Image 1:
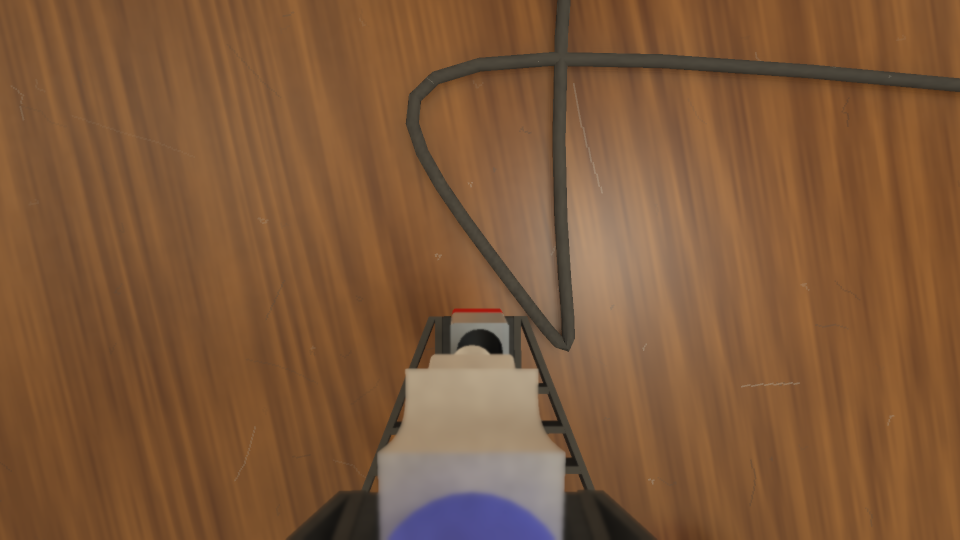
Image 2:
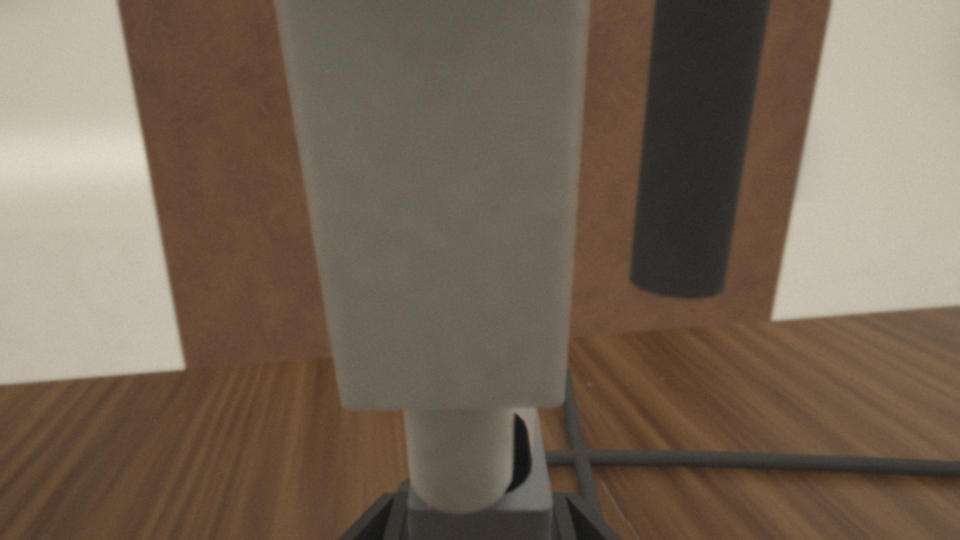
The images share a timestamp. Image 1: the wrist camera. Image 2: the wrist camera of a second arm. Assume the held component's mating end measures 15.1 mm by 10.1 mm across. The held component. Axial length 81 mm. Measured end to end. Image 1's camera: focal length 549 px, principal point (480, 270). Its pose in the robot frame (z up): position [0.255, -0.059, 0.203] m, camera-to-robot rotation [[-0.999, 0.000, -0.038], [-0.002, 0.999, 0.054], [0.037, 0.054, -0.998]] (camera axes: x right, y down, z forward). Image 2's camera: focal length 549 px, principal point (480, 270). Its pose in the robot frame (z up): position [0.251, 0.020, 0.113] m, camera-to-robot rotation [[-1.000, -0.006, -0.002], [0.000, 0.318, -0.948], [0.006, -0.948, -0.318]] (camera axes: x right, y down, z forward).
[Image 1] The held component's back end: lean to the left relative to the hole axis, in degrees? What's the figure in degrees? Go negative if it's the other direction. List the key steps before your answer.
Tip at (472, 375)
50 mm back along its center line: (471, 505)
If it were straight, that would be at (477, 468)
The difference has a component of 6.3 px to the left
At about 6.98 px/mm, that's 6.3 / 6.98 = 0.9 mm
Its back end leans asin(0.9 / 50) = 1° that way, so its tip points to the right
Answer: +1
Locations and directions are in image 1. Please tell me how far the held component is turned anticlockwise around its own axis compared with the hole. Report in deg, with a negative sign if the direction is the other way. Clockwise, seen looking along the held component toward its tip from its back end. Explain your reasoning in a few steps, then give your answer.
Across its tip, its midline runs from (451, 375) to (492, 375)
Matched to the hole, that would run from (451, 375) to (492, 375)
So it's rolled about 0°
Answer: 0
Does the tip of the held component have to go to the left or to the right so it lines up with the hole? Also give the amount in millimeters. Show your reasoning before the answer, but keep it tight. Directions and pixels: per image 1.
Tip at (472, 375), hole at (479, 362)
Gap along the axis ≈ 1.0 mm
Pushed straight in, it lands at (471, 374)
Its miss has a component of 7.8 px to the left
Scale that way ≈ 4.25 px/mm
Offset = 7.8 / 4.25 = 1.8 mm
Answer: 1.8 mm right
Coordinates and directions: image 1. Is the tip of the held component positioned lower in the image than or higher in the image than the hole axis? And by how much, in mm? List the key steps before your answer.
Tip at (472, 375), hole at (479, 362)
Gap along the axis ≈ 1.0 mm
Pushed straight in, it lands at (471, 374)
Its miss has a component of 11.8 px toward the bottom of the picture
Scale that way ≈ 4.19 px/mm
Offset = 11.8 / 4.19 = 2.8 mm
Answer: 2.8 mm lower
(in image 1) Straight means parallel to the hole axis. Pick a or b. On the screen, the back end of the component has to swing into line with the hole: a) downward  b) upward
b
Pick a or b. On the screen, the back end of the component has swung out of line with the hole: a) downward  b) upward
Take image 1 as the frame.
a
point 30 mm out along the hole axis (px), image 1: (484, 402)
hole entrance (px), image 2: (479, 445)
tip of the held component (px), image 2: (462, 454)
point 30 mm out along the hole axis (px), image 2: (479, 167)
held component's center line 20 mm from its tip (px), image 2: (455, 283)
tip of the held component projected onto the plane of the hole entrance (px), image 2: (462, 462)
